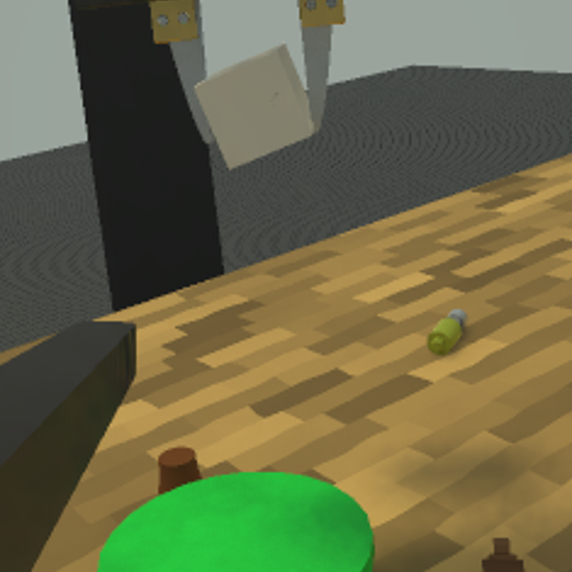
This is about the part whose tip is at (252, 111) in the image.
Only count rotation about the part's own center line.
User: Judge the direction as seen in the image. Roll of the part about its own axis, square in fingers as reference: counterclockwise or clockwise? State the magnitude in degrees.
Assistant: 17.0° counterclockwise

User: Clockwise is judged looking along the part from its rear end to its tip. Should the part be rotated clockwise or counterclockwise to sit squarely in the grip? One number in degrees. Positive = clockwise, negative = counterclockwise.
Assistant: -17.0

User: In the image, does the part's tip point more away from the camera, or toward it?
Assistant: toward

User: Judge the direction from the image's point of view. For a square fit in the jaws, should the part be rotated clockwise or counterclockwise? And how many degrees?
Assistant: 17.0° clockwise
